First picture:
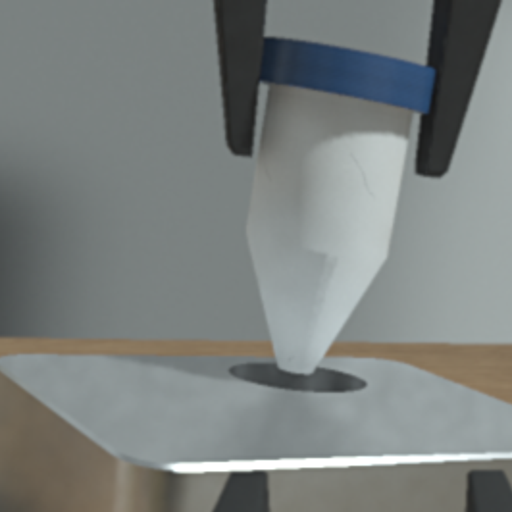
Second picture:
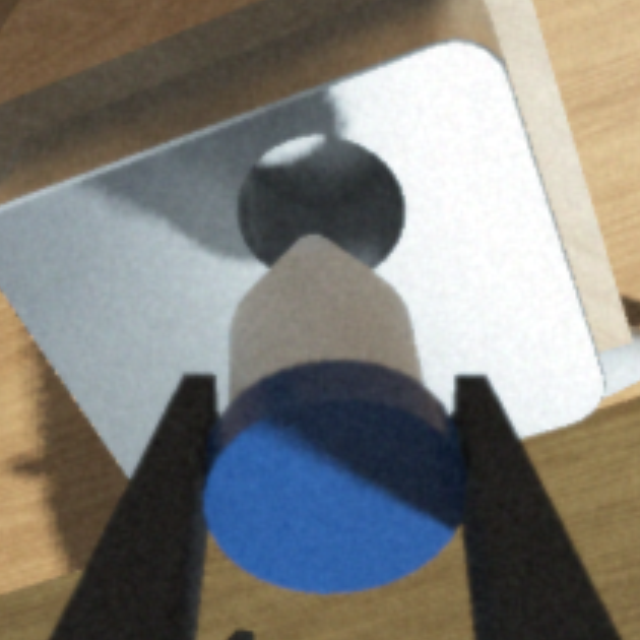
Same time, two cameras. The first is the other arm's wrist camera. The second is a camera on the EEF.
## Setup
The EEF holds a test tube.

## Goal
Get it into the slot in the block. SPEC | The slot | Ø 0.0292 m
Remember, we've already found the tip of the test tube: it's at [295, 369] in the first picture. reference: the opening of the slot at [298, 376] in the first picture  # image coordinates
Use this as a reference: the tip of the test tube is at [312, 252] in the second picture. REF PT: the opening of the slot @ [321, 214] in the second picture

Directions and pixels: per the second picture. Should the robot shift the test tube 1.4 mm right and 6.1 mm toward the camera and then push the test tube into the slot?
Not yet. Swing the test tube's tail end 4 deg left, pivoting on its tip. Then make that move, and push it straight in.
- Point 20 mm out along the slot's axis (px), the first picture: [308, 281]
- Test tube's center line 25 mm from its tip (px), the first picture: [316, 247]
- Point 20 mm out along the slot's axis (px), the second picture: [320, 276]
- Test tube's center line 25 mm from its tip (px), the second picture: [321, 335]
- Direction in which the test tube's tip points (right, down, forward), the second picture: [-0.07, -0.60, 0.80]
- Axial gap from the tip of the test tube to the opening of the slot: 2.6 mm
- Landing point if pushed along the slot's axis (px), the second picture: [313, 244]
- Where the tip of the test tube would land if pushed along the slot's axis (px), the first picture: [294, 382]
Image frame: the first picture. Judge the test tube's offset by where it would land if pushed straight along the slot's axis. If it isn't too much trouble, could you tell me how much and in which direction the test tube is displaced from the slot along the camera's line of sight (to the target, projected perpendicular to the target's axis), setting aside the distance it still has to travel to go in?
6.2 mm toward the camera
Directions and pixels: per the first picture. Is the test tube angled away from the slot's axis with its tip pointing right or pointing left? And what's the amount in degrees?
4 deg left
